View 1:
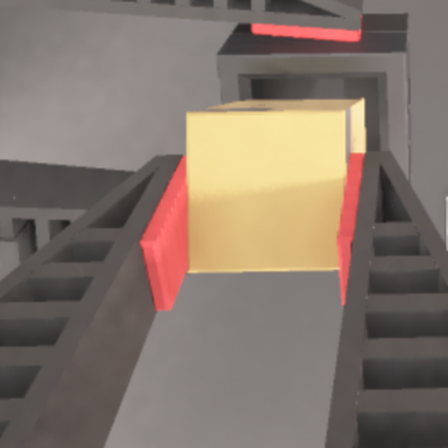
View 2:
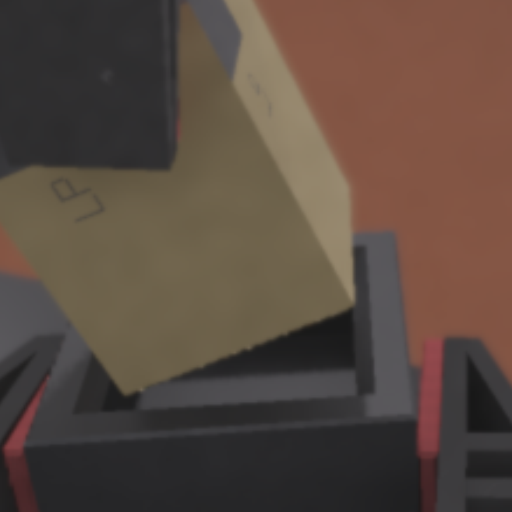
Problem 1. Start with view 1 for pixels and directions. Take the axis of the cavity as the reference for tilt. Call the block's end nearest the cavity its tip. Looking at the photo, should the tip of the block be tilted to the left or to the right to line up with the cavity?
To the left.

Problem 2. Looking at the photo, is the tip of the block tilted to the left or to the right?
To the right.

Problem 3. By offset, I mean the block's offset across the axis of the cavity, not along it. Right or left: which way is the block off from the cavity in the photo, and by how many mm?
Left, 1.2 mm

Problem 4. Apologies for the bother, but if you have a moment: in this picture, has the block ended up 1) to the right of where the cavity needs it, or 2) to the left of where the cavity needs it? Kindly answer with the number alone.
2

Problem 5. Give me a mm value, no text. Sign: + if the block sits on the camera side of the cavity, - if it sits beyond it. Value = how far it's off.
-2.2

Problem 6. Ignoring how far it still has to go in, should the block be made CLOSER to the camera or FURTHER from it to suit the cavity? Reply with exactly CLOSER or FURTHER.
CLOSER

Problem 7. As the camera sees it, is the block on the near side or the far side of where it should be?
the far side

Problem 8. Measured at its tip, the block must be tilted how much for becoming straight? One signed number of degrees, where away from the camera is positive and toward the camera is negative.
-21°
